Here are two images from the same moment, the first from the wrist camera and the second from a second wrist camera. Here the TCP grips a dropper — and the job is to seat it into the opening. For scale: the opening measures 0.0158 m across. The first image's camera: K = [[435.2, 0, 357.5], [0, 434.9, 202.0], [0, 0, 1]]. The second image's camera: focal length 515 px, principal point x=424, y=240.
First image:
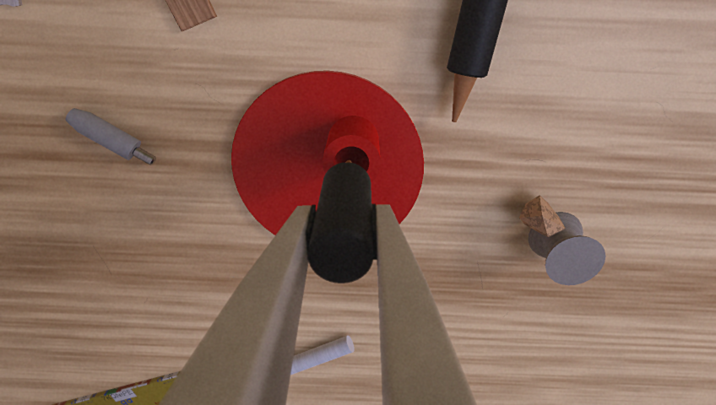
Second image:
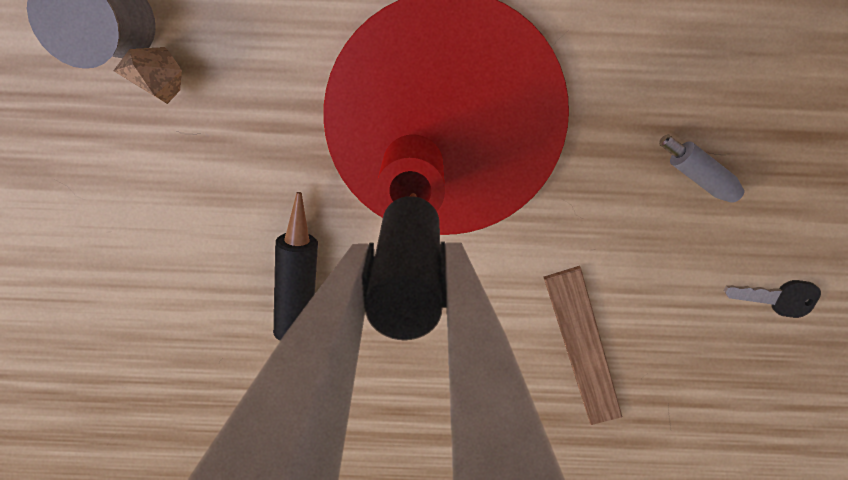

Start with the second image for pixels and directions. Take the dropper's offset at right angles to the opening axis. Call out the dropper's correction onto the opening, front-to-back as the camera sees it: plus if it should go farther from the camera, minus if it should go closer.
-1.0 mm
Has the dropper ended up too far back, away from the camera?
Yes
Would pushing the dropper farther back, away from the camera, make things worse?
Yes
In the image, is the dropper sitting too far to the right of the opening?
Yes
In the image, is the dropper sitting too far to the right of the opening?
Yes
